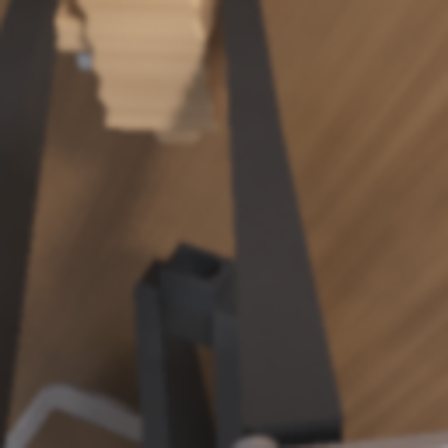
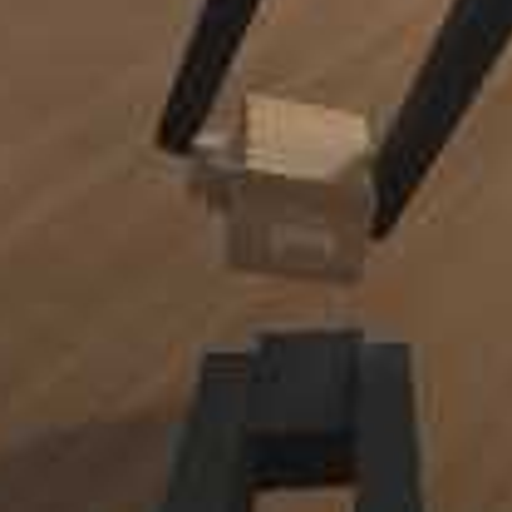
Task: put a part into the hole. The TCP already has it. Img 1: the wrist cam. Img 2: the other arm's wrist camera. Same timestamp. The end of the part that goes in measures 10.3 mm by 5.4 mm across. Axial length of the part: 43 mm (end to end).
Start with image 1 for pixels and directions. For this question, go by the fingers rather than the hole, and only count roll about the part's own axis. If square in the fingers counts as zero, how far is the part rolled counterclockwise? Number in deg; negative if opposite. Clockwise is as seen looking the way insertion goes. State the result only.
-14

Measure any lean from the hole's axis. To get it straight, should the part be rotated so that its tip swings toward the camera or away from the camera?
Away from the camera

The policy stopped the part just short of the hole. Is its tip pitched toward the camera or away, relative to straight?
Its tip is pitched toward the camera.

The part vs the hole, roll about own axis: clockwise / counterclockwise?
Counterclockwise

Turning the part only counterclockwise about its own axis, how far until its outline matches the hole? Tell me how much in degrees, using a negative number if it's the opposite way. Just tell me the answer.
-16

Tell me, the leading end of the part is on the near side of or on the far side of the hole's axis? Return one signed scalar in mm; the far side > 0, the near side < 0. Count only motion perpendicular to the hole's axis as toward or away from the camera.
5.4

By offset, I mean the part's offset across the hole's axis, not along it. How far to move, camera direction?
5.4 mm toward the camera.

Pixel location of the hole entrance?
(197, 264)

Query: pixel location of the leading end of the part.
(179, 135)

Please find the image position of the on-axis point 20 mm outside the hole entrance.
(190, 204)

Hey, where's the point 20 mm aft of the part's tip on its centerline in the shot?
(165, 59)

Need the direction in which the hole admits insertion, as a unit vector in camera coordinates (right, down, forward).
[-0.02, 0.80, 0.61]

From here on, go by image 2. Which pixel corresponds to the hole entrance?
(314, 357)

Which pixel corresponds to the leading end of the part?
(302, 258)

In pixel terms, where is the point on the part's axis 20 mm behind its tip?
(299, 203)

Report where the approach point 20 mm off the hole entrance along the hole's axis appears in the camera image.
(319, 285)

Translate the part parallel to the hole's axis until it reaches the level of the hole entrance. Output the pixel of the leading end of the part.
(292, 381)

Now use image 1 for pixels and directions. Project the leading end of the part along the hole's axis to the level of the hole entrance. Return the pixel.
(191, 246)

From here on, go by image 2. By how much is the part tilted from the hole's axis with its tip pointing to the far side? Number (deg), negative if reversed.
-1

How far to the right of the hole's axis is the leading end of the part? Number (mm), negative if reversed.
-3.0

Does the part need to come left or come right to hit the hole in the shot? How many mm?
Right, 3.0 mm
